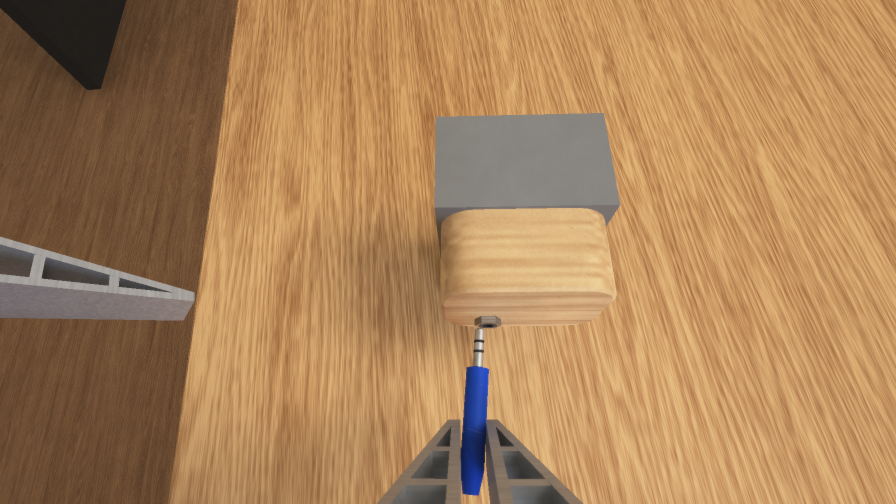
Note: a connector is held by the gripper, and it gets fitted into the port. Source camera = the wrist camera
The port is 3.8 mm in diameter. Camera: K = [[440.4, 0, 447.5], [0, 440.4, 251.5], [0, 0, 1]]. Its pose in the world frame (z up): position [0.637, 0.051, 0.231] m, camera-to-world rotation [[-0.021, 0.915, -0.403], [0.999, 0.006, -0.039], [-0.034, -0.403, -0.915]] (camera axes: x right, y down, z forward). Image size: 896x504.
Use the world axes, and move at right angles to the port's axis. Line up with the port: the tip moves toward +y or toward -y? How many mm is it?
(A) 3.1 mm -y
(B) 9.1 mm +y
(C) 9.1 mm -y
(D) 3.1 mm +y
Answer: D
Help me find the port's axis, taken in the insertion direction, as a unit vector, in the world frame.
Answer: [-1.00, -0.02, 0.00]
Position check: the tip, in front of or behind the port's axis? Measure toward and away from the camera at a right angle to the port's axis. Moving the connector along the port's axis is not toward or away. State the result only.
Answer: In front
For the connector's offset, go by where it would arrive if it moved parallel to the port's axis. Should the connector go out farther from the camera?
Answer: Yes
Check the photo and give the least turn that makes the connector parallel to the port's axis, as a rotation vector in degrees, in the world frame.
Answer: [0, 2, 5]
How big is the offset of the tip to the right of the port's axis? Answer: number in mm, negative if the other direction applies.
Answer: -3.0
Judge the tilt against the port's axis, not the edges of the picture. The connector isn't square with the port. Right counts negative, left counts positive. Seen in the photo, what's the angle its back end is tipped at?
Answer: 5°
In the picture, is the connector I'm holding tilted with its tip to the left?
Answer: No
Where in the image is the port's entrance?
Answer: [488, 325]
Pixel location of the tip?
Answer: [479, 328]
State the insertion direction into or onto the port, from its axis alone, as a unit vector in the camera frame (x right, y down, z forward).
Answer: [0.00, -0.92, 0.40]
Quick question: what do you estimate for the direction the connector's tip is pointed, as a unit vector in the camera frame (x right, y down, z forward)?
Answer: [0.08, -0.90, 0.42]
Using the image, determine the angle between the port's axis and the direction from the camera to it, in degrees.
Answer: 76
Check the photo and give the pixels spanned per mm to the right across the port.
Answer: 2.7
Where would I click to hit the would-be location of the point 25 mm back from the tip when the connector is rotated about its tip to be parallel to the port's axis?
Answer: [482, 402]
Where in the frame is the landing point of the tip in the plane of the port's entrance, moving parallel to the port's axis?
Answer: [479, 323]
